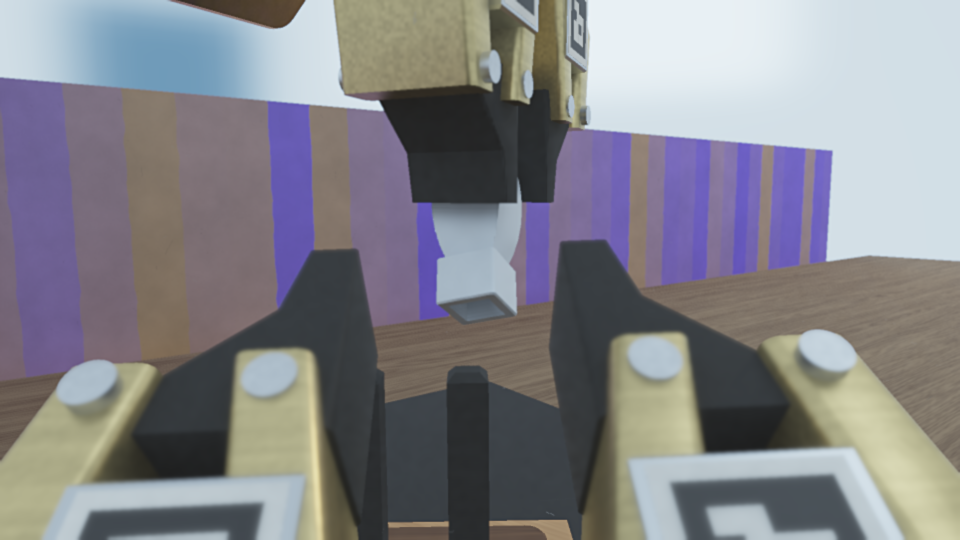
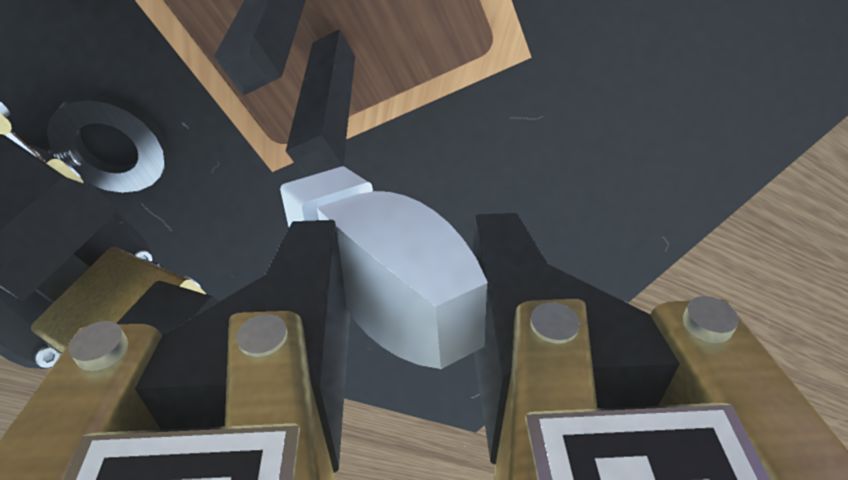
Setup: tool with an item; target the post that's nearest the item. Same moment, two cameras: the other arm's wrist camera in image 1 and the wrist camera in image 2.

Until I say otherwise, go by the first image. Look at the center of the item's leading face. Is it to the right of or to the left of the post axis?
right
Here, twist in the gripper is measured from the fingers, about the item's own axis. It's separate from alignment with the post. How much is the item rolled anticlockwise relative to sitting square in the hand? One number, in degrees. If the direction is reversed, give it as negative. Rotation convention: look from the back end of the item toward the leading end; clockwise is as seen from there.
4.0
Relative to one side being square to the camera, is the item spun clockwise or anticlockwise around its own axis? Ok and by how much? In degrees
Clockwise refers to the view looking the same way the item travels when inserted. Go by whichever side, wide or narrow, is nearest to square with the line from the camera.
clockwise, 23.9°
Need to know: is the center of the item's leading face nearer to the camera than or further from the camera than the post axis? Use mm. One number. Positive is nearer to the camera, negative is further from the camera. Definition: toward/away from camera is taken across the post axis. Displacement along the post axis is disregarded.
-1
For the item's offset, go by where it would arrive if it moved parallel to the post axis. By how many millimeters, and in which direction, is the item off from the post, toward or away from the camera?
1 mm away from the camera
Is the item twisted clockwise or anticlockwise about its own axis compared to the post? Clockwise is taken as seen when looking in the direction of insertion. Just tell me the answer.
clockwise
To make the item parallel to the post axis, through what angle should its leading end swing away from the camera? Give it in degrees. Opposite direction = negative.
33.6
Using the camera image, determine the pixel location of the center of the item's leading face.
[477, 310]
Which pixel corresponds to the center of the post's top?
[467, 368]
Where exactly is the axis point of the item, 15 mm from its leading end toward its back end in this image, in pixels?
[477, 238]
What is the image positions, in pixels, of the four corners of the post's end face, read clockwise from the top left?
[455, 365], [479, 365], [479, 372], [455, 372]
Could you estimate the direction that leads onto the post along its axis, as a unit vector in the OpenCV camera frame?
[0.01, 0.99, 0.12]
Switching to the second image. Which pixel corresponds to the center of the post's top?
[313, 163]
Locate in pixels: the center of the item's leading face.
[319, 206]
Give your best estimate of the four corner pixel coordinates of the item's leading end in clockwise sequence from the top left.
[278, 184], [345, 164], [355, 226], [293, 248]
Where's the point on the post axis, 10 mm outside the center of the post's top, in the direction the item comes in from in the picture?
[307, 198]
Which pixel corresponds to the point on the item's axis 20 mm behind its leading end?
[378, 255]
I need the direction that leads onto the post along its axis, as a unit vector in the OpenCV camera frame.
[-0.04, -0.67, 0.74]
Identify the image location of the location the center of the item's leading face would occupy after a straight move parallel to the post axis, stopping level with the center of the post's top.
[324, 169]
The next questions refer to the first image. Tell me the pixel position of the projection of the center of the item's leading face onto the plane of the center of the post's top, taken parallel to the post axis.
[477, 367]
